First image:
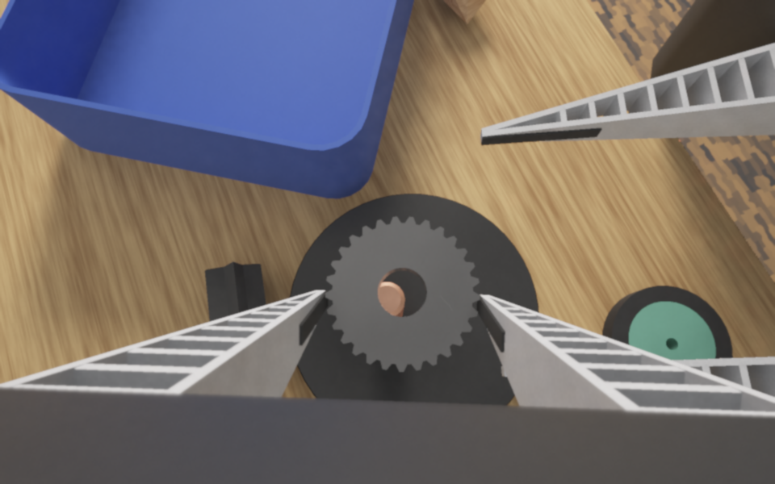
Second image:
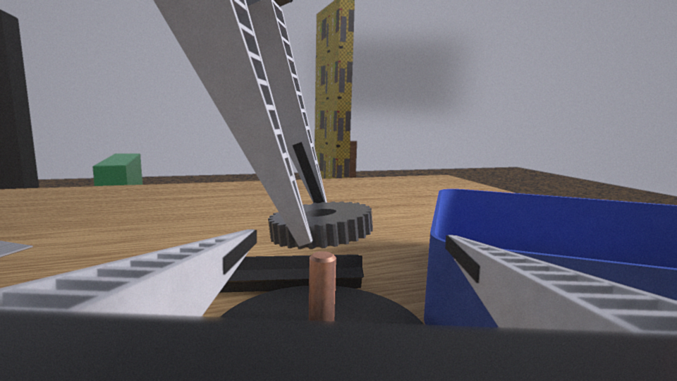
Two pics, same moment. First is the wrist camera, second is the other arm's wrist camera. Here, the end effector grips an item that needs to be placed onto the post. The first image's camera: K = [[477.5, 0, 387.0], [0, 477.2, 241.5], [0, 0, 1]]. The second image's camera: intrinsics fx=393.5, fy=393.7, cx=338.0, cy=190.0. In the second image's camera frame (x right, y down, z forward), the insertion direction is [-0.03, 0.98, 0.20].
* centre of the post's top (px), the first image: [386, 299]
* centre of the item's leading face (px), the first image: [402, 293]
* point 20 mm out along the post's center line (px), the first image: [385, 290]
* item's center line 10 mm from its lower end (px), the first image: [402, 292]
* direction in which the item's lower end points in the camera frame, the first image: [0.03, 0.15, 0.99]
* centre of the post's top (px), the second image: [322, 254]
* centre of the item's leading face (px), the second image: [321, 232]
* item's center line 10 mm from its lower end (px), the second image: [320, 212]
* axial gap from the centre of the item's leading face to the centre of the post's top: 13.7 mm
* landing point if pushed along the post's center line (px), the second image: [321, 258]
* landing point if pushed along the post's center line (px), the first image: [401, 299]

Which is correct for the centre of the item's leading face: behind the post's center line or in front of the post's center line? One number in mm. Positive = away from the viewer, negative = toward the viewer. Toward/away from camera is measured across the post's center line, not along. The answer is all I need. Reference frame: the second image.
-5.5

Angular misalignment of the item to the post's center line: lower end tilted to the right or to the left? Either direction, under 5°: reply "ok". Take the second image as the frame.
right

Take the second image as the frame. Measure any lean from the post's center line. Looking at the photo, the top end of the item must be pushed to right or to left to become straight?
right

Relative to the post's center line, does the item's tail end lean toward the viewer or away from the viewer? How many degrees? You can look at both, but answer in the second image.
2° away

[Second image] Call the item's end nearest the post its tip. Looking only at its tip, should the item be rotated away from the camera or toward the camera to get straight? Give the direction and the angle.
Away from the camera, 2°

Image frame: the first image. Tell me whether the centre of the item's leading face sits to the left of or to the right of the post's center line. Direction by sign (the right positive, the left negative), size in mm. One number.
5.6

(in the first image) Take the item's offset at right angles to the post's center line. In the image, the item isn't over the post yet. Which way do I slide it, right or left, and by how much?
Left, 5.6 mm
